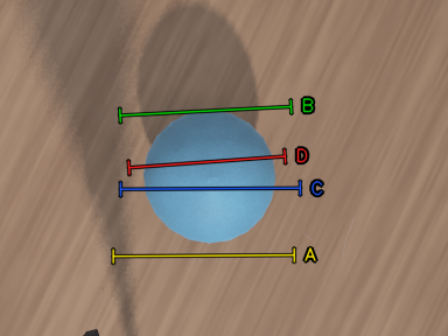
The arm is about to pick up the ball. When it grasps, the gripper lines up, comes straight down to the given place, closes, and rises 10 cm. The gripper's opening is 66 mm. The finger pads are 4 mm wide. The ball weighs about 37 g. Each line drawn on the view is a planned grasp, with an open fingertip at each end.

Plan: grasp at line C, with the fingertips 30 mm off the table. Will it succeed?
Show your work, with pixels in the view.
Open fingertips: [120, 189] and [300, 188]
Way in: clear.
The fingers overlap it by 19 mm from their tips.
Width at the pads: 46 mm
Once gripped, the pads press on it about 15° from head-on.
Weight: about 37 g
Center of mass: [209, 175], 4 mm horizontally from the middle of where it's gripped
The pads can hold that.
Answer: Yes.
